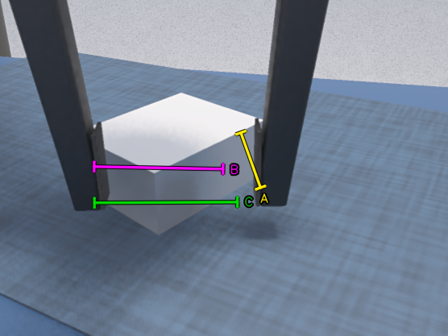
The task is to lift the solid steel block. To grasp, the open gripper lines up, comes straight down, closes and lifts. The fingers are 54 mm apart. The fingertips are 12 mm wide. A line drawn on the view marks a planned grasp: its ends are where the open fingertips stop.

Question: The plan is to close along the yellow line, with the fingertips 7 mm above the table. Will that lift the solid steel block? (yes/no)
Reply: no
